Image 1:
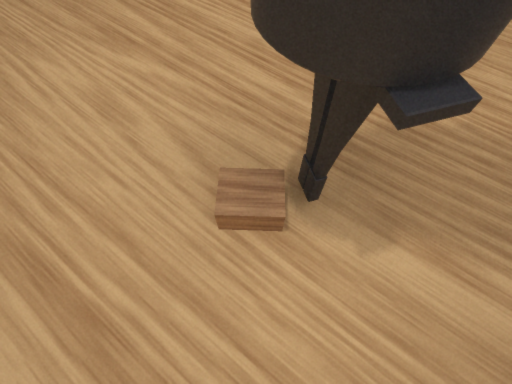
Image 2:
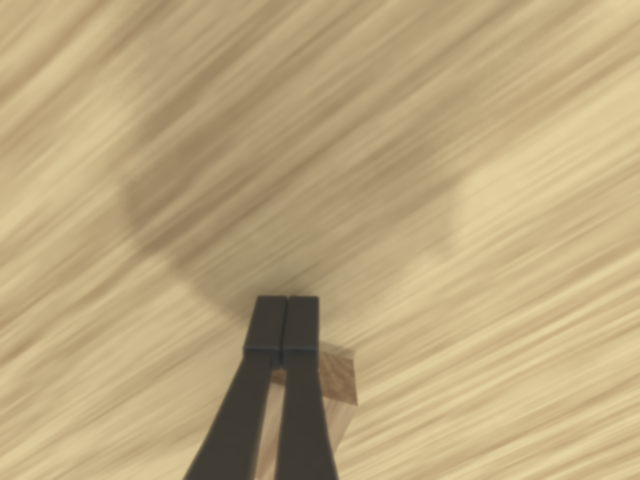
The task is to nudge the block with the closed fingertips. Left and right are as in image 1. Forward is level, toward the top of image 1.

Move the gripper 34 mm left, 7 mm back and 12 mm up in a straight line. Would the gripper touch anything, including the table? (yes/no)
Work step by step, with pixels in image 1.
Path of the gripper's tip: (307, 188) to (257, 188)
Height above the table: 6 mm to 17 mm
After 13 mm, a finger hits the block at (282, 179).
Answer: yes
